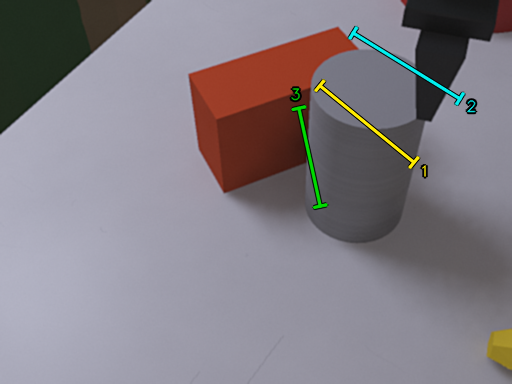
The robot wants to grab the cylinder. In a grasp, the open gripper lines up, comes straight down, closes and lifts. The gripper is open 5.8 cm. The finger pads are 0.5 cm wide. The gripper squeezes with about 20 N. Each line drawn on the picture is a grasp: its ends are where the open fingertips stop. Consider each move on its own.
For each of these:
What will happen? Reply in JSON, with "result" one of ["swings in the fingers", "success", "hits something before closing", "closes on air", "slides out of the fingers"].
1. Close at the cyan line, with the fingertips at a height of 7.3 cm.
{"result": "slides out of the fingers"}
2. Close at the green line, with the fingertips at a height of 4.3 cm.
{"result": "hits something before closing"}
